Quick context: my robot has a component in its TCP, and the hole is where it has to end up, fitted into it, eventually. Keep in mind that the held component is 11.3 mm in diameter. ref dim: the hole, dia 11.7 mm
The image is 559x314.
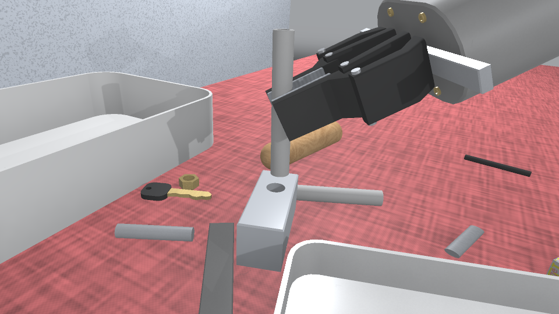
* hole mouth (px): (275, 187)
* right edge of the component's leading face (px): (289, 173)
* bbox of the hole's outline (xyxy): [266, 183, 285, 192]
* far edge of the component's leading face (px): (280, 168)
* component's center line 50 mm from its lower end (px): (282, 91)
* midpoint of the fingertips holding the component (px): (277, 115)
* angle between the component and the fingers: 65°
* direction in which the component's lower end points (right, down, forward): [-0.02, 0.91, 0.40]
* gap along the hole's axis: 10.2 mm
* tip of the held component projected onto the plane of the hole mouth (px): (278, 187)
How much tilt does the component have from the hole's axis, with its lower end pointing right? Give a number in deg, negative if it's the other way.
2
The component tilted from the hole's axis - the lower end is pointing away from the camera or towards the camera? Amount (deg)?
towards, 1°
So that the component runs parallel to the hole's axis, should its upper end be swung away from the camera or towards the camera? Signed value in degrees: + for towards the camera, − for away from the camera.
1
